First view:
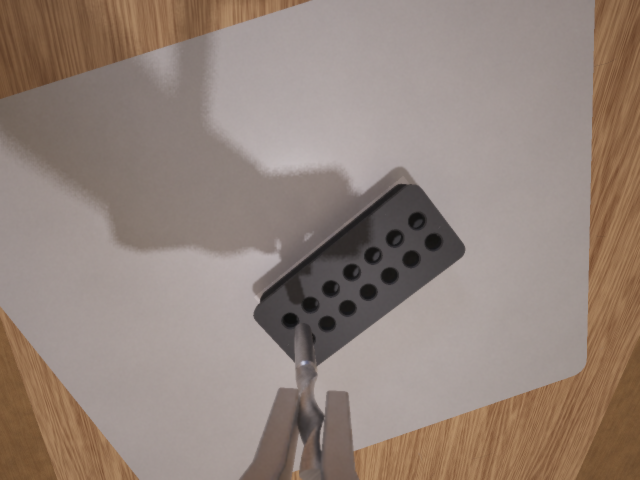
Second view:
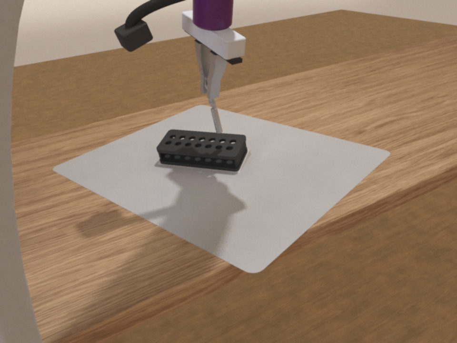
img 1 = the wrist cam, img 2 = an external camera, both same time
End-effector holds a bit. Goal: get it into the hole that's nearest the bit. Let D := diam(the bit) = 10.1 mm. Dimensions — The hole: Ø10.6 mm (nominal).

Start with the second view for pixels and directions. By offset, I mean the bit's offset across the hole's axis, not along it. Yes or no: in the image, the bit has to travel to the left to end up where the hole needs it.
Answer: Yes
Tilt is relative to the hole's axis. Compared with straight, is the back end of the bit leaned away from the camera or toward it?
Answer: Away from the camera
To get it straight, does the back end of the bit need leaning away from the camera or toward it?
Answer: Toward the camera
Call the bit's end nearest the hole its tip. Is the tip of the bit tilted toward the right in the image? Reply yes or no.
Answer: yes
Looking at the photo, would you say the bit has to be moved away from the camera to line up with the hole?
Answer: Yes
